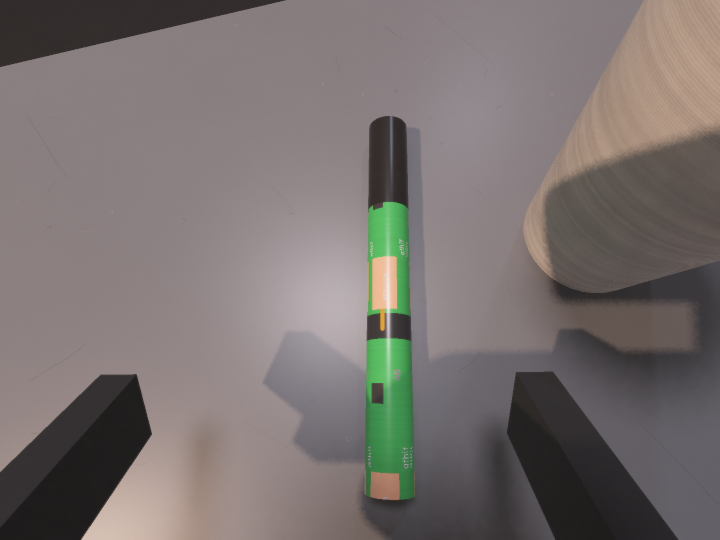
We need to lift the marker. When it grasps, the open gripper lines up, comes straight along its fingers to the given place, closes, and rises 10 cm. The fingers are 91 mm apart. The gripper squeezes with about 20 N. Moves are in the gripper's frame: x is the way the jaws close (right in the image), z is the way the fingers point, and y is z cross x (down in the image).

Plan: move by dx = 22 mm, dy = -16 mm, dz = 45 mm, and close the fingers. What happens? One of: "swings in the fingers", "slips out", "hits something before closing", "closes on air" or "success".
closes on air

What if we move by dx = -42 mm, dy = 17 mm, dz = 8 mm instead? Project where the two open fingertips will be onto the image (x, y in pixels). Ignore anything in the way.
[31, 432] and [345, 431]

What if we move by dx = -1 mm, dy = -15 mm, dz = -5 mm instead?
[117, 363] and [521, 361]
